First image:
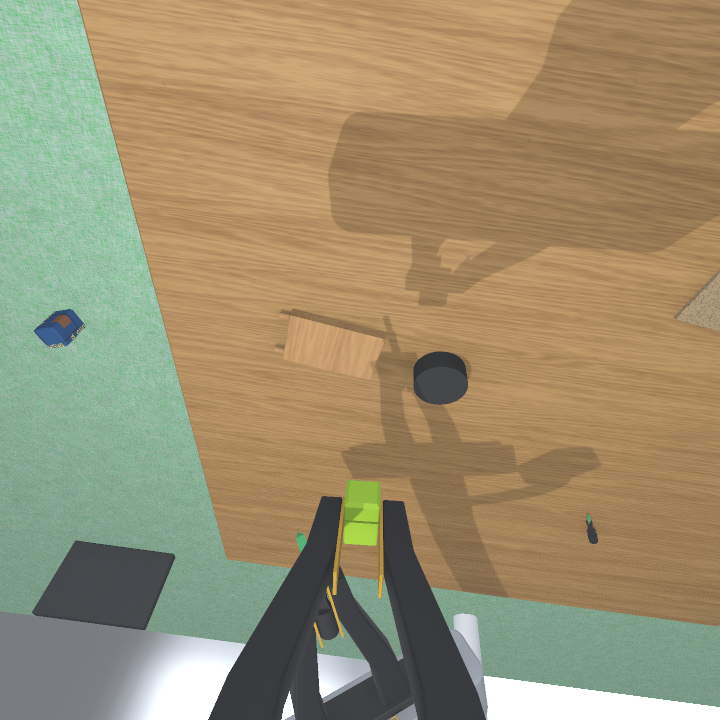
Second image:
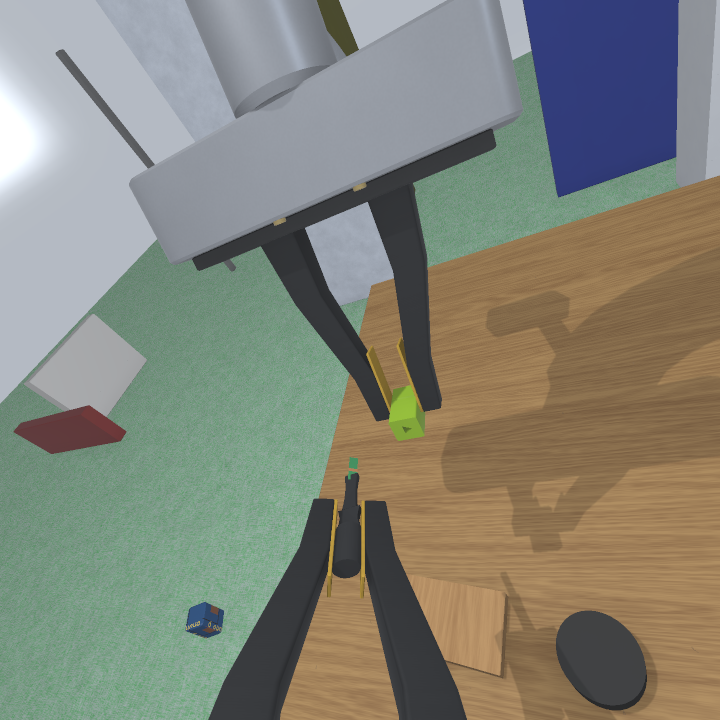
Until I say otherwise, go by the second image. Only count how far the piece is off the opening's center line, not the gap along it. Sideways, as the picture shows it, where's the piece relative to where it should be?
Too far left

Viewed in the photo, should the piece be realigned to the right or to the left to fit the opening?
Right

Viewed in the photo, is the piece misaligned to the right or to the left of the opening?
Left

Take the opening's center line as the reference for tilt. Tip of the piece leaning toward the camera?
No

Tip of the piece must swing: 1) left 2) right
2

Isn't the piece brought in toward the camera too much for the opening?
No
